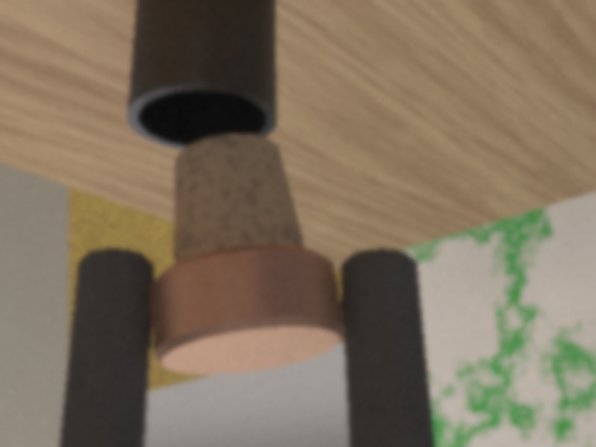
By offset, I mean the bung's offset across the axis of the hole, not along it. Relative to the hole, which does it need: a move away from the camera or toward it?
toward
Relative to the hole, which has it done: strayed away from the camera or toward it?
away
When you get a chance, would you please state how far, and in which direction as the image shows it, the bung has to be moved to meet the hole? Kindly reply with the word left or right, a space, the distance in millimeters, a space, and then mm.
left 3.8 mm
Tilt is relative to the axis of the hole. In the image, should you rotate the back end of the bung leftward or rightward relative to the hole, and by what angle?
Leftward, 7.2°
